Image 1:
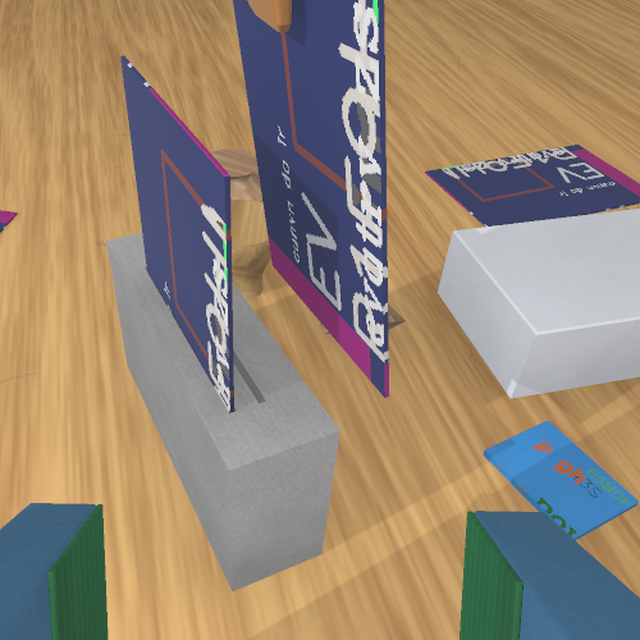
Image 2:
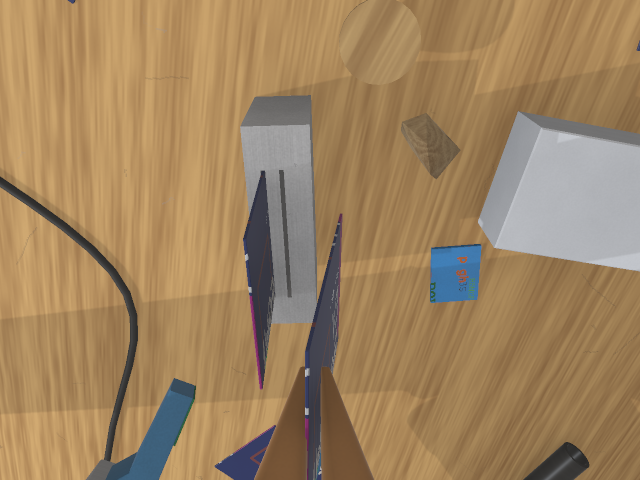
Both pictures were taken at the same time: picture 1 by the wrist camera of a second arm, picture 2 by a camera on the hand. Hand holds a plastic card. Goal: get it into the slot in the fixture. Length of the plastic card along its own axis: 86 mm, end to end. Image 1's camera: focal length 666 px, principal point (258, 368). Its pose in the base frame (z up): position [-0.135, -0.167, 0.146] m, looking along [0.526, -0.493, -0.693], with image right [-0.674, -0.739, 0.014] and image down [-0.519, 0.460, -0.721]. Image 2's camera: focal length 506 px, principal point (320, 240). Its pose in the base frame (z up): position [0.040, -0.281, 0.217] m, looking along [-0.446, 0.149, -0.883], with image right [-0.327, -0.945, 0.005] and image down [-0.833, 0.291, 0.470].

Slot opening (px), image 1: (212, 323)
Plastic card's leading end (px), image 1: (323, 323)
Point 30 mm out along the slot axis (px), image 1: (207, 208)
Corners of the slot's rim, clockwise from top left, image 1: (170, 263), (176, 261), (264, 398), (257, 401)
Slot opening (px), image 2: (285, 237)
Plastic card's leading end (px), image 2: (339, 279)
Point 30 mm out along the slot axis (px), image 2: (280, 280)
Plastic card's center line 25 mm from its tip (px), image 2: (332, 312)
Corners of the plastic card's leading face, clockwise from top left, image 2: (340, 216), (342, 216), (338, 335), (336, 335)
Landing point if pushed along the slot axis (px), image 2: (338, 271)
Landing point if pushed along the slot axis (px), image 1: (321, 341)
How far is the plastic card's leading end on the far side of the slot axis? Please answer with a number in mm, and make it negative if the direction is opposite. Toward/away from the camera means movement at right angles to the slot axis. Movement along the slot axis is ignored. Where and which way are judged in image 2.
14.8
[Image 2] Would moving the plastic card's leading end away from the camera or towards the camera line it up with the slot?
Towards
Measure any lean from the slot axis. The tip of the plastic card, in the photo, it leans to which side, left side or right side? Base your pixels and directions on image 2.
right
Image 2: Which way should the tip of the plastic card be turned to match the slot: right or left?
Left
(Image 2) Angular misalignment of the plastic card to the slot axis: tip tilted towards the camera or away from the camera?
Away
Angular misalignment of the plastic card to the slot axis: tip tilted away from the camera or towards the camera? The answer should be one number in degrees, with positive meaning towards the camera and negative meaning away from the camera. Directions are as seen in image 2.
-5
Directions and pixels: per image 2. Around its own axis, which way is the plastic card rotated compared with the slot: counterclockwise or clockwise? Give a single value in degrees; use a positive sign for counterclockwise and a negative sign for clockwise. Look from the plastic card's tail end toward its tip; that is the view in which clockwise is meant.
-2
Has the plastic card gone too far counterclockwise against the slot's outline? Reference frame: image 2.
No
